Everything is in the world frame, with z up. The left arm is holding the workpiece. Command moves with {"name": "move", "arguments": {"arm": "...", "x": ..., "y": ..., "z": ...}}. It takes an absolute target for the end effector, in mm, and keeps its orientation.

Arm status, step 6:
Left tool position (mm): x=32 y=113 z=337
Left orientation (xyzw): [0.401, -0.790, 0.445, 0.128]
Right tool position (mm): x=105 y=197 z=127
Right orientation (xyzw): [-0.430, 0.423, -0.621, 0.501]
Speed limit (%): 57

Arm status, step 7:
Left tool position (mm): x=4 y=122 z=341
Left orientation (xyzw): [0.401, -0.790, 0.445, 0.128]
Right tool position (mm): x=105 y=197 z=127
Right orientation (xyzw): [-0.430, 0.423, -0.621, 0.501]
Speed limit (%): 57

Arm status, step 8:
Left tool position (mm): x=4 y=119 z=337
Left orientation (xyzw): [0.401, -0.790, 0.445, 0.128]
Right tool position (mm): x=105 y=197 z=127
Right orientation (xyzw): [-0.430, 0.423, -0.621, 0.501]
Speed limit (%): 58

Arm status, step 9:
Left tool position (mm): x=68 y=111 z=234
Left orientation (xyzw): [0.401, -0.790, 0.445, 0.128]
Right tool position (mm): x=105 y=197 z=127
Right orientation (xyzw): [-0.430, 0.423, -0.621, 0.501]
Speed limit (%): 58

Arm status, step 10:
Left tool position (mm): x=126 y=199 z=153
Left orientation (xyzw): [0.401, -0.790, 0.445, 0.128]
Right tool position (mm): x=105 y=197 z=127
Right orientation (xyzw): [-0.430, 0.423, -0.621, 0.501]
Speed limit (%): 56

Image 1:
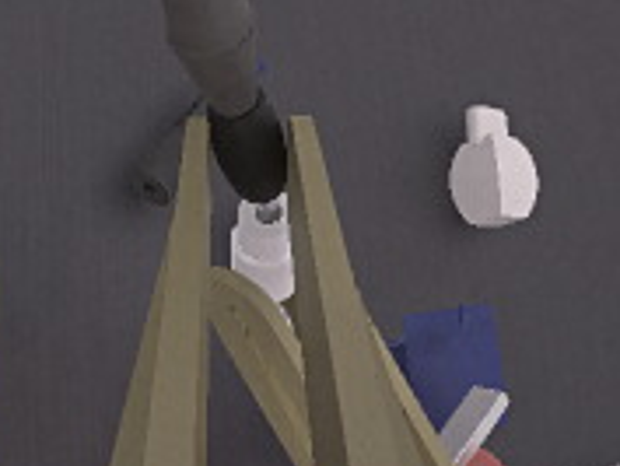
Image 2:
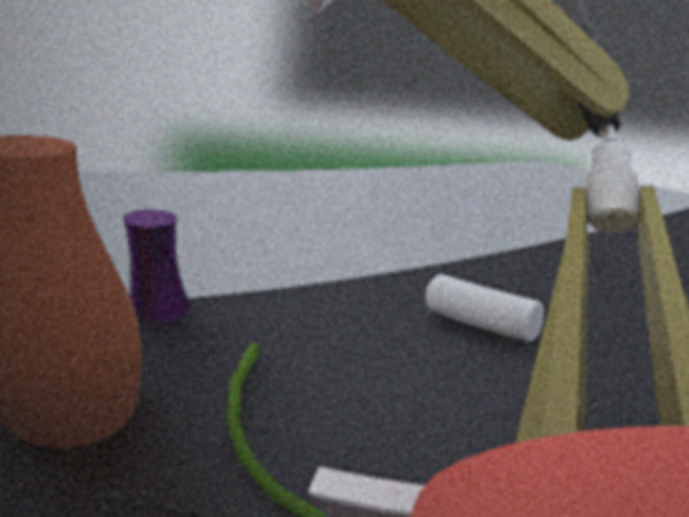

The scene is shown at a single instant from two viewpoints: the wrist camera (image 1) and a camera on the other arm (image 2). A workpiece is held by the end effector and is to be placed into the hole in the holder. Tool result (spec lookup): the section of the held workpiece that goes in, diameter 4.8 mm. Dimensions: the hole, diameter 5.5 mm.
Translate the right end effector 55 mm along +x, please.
{"name": "move", "arguments": {"arm": "right", "x": 160, "y": 197, "z": 127}}
